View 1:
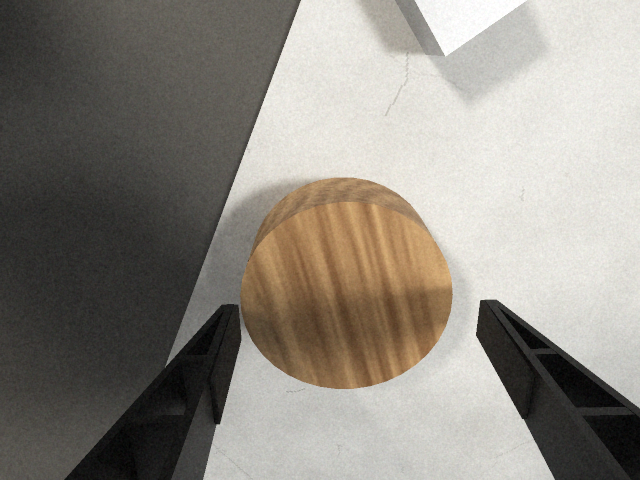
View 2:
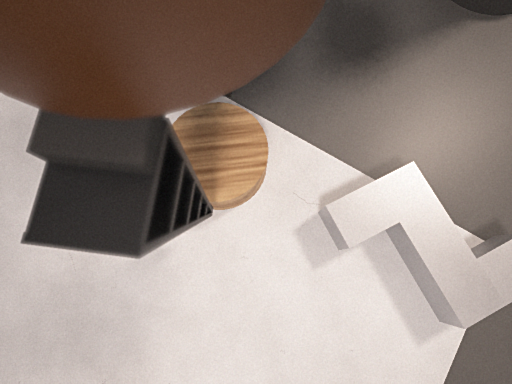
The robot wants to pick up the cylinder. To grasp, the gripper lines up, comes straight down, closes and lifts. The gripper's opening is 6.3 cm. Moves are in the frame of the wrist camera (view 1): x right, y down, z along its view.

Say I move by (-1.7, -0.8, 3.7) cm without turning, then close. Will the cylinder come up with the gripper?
No.

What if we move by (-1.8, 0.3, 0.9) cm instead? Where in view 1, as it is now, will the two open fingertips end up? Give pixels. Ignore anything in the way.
(183, 326) and (405, 322)

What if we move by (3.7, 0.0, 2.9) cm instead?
(368, 306) and (561, 303)

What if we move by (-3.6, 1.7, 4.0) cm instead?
(156, 350) and (337, 346)
